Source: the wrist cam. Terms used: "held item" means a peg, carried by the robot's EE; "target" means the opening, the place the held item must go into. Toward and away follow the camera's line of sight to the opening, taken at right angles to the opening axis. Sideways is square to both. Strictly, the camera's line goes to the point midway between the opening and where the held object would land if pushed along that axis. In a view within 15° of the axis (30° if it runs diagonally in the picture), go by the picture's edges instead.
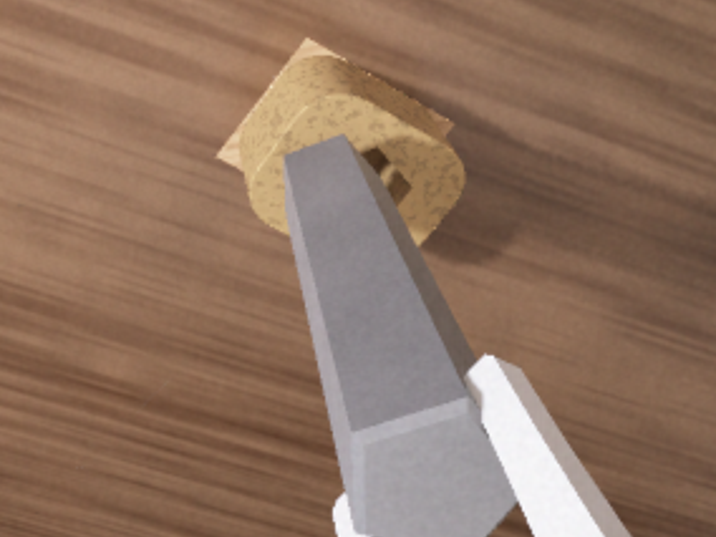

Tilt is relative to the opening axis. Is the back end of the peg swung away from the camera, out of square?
No
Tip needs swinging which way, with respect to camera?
Toward the camera.
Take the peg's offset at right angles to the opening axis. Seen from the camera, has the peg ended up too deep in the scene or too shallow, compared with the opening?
Too shallow
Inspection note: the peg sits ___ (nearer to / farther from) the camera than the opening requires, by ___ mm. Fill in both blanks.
Nearer to, 15 mm
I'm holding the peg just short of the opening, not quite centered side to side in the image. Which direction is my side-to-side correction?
Rightward.
